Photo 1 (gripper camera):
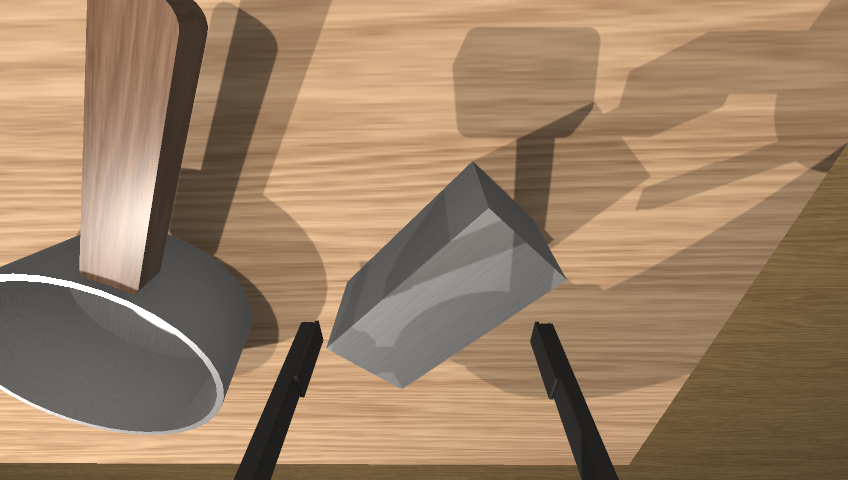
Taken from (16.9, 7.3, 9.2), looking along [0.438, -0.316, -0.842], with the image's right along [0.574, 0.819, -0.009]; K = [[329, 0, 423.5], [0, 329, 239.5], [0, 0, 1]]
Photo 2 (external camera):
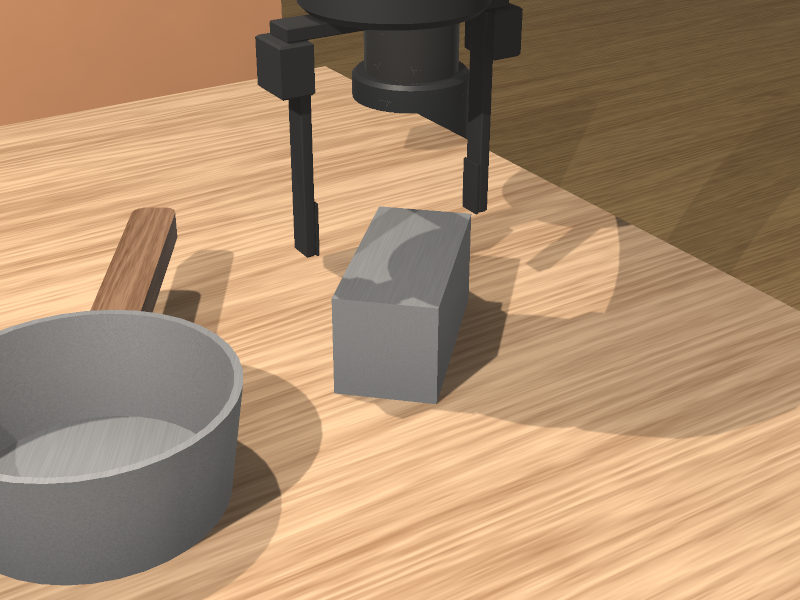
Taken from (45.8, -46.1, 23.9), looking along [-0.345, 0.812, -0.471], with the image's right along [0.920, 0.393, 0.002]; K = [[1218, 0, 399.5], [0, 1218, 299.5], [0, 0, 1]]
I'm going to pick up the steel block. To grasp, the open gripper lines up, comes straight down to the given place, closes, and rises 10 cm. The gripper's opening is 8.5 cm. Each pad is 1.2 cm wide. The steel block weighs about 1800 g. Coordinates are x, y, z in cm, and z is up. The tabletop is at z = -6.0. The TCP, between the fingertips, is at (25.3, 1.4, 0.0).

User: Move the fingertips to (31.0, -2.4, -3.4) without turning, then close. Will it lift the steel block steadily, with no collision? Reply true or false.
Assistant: false
